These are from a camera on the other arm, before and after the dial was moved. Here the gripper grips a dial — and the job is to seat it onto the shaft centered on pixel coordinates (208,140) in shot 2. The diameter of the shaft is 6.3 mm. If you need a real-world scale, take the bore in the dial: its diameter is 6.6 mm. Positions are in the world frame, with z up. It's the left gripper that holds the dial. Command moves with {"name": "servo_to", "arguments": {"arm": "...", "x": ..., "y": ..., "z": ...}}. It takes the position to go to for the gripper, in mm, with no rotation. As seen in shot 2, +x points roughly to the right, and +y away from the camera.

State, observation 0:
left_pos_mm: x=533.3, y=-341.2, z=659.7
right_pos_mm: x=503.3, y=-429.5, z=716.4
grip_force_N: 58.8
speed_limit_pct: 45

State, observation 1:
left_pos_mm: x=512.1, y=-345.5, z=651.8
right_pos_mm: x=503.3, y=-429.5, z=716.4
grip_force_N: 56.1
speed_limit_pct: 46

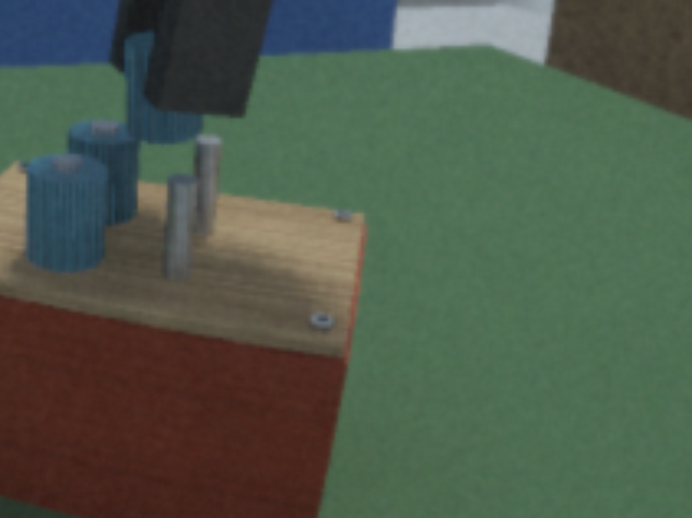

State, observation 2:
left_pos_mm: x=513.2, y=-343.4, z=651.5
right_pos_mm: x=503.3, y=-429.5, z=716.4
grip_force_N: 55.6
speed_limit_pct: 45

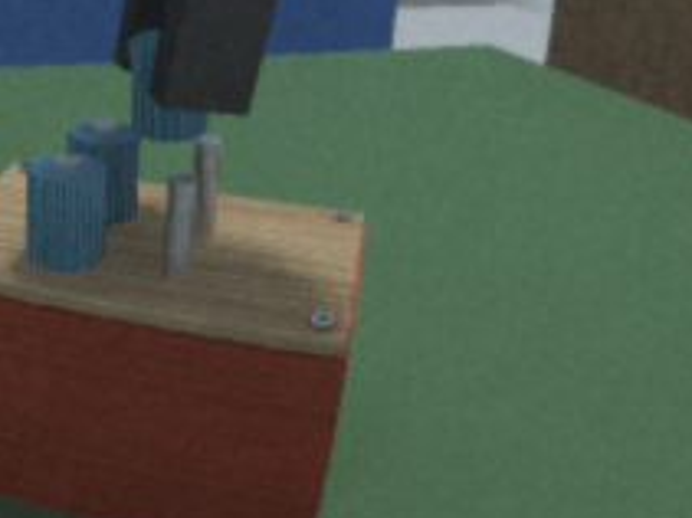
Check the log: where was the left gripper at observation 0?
x=533.3, y=-341.2, z=659.7
